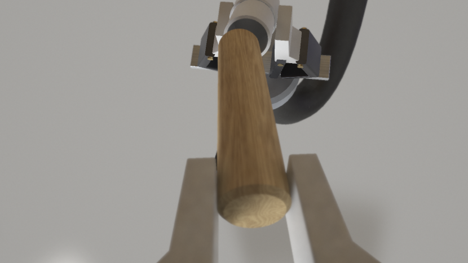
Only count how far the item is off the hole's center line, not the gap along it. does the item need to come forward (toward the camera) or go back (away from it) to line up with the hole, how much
forward, 5.0 mm
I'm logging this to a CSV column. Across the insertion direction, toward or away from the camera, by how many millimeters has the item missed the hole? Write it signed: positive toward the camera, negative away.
-5.0
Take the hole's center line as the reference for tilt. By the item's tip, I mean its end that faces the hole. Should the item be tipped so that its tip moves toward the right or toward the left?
Its tip should move toward the right.
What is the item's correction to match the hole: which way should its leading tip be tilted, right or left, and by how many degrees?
Right, 12 degrees
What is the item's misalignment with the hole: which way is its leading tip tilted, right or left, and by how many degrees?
Left, 12 degrees
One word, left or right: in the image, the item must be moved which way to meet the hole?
right
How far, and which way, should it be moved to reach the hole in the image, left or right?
3.1 mm right
